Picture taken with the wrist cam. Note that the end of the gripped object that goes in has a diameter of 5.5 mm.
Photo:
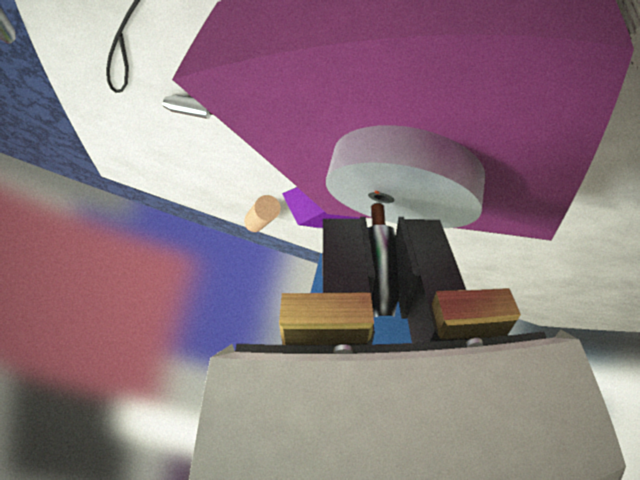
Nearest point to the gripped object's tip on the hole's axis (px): (379, 205)
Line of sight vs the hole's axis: 69°
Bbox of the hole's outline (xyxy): [373, 194, 388, 200]
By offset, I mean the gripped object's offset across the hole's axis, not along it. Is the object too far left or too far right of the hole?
left
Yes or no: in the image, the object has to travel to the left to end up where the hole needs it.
No
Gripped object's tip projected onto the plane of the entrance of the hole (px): (379, 197)
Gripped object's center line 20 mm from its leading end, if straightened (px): (366, 253)
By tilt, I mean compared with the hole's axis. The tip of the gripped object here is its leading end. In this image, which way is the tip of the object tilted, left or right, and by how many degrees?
Left, 15 degrees
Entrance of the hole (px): (381, 197)
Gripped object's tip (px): (377, 204)
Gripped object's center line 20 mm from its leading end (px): (380, 253)
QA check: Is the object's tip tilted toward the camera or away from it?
The tip is tilted 6° away from the camera.
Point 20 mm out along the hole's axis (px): (370, 245)
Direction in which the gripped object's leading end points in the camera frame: [0.00, -0.94, 0.33]
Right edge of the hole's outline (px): (388, 199)
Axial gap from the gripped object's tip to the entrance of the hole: 3.2 mm
